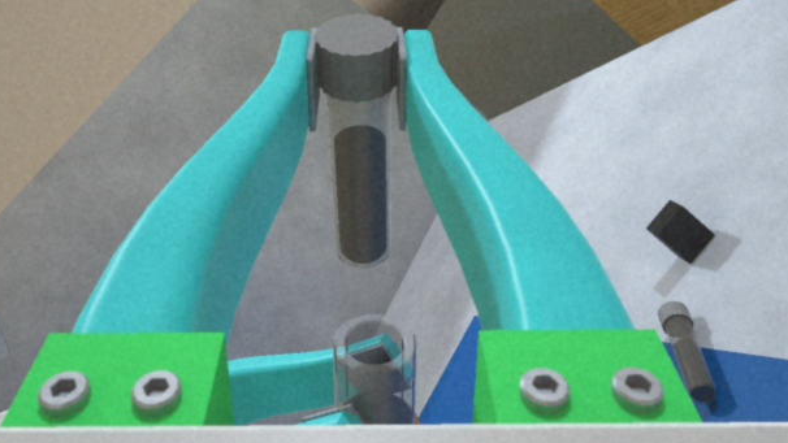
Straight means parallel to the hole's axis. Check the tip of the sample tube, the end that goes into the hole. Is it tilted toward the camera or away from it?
Away from it
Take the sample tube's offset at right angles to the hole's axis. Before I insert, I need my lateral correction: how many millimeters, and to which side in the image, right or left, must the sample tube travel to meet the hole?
2.8 mm, right
